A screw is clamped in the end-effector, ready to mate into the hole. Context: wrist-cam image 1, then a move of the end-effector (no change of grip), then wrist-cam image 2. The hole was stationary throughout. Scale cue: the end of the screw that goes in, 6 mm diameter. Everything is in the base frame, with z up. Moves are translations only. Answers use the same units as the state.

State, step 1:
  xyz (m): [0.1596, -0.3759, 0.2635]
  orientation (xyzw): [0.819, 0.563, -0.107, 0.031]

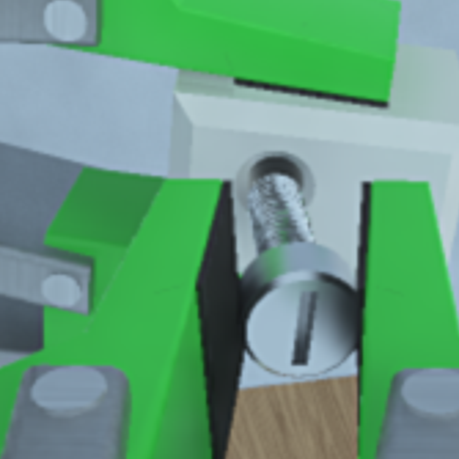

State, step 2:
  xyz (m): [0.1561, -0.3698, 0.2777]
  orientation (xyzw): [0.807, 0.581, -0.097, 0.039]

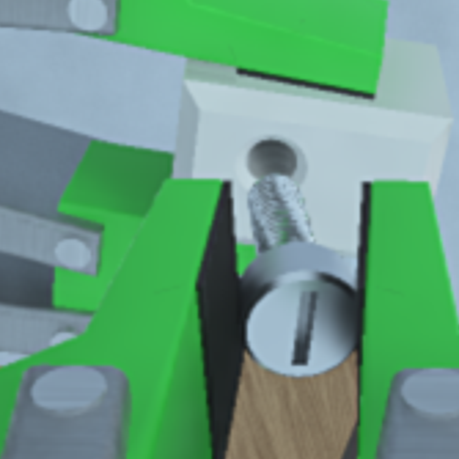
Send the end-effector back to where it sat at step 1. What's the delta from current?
[0.0035, -0.0061, -0.0142]
